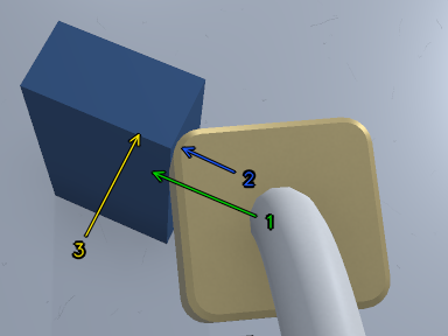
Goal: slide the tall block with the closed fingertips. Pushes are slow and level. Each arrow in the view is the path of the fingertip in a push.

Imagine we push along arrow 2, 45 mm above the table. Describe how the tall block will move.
It slides, and turns counterclockwise by about 5° (seen from above).
